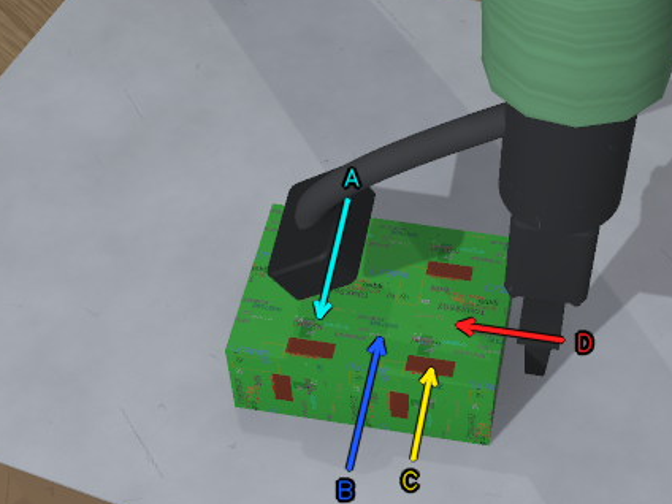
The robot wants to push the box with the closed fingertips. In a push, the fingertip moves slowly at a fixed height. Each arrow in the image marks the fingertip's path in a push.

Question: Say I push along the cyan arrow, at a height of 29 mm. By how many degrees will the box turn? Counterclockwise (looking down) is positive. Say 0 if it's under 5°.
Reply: 30
